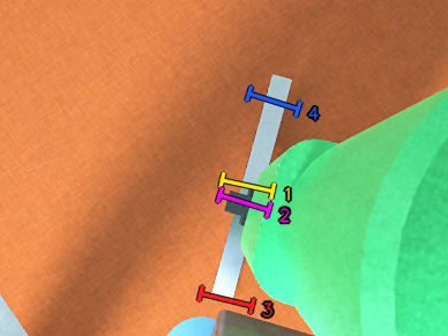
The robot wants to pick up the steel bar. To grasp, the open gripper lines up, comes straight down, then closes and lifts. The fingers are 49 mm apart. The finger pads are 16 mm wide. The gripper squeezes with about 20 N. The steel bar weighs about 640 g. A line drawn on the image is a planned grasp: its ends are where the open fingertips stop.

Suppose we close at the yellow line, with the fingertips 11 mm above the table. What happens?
It's held firmly, and lifts cleanly.
